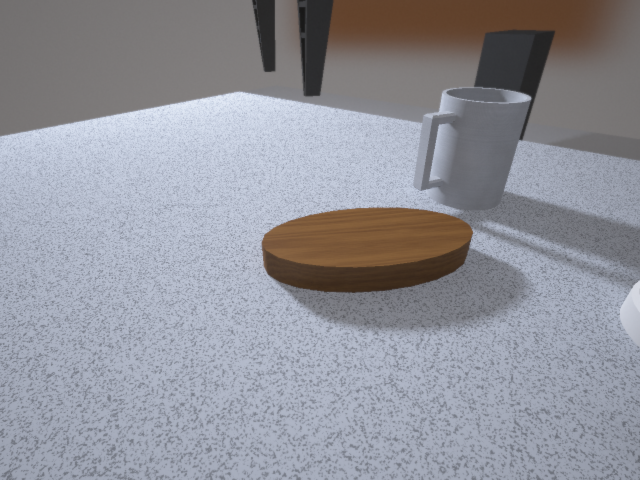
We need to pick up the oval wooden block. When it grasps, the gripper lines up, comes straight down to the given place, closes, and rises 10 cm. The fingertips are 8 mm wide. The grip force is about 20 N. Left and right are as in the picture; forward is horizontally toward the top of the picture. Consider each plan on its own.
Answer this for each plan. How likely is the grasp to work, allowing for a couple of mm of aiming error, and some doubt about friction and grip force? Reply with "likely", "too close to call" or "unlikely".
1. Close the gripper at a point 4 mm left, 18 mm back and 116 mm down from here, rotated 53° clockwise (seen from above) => unlikely
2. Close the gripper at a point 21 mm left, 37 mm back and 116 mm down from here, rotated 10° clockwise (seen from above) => unlikely
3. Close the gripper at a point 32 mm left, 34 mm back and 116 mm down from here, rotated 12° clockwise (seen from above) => unlikely
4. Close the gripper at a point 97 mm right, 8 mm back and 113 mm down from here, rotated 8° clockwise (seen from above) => likely
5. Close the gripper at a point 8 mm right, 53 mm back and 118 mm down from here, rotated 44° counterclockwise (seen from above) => unlikely
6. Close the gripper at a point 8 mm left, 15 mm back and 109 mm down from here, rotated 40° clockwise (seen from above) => unlikely
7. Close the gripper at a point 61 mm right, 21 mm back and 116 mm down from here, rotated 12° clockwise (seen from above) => likely
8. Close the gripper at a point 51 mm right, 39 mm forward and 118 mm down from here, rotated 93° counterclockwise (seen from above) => unlikely
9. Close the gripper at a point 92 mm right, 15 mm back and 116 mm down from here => likely
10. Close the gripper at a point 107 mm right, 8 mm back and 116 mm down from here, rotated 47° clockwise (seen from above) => unlikely
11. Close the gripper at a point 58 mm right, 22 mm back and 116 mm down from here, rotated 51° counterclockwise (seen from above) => unlikely
